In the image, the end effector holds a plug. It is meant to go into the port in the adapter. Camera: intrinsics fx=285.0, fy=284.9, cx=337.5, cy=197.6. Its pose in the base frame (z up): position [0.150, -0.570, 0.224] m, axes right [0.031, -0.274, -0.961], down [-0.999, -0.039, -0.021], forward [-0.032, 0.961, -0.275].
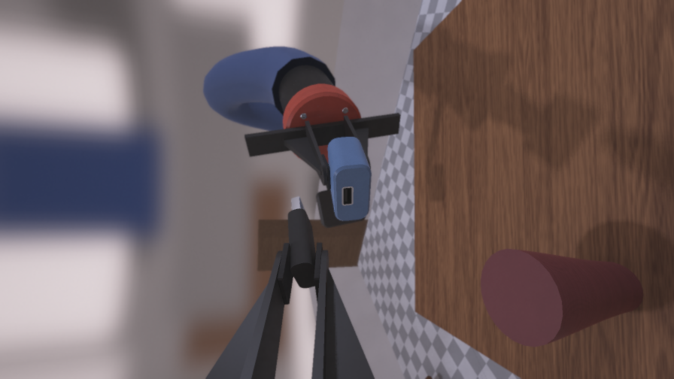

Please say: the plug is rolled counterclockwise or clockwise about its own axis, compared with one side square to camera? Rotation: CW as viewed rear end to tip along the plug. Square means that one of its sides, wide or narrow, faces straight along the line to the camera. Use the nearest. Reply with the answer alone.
Counterclockwise
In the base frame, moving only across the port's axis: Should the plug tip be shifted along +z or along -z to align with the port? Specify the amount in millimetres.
29.7 mm -z
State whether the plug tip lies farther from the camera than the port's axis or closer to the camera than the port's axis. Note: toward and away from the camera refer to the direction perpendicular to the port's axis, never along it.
Closer
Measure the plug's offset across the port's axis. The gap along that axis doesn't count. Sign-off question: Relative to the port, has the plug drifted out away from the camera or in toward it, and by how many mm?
In toward the camera, 11.4 mm
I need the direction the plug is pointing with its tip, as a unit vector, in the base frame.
[0.58, 0.82, -0.04]
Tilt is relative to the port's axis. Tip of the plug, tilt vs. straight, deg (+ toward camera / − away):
-2°
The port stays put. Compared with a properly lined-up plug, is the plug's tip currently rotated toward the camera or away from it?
The tip is rotated 2° away from the camera.
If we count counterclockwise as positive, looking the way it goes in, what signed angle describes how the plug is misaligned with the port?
11°
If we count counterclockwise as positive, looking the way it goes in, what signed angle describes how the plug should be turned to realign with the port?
-11°
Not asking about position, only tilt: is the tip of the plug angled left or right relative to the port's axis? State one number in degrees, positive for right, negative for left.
-3
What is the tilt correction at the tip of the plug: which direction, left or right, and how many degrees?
Right, 3°
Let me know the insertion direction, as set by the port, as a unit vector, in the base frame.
[0.61, 0.79, -0.08]
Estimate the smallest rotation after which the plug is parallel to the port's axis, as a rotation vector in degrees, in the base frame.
[-2, 1, -2]
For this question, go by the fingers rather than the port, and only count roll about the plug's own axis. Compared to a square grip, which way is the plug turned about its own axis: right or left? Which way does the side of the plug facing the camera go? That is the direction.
Left
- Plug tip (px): (298, 205)
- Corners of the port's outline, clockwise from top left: (343, 188), (351, 187), (351, 203), (343, 204)
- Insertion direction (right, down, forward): [-0.12, -0.64, 0.76]
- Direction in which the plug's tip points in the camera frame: [-0.17, -0.61, 0.78]
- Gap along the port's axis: 15.6 mm
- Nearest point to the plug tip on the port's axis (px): (351, 213)
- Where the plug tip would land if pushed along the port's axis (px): (298, 187)
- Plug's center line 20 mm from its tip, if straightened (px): (299, 233)
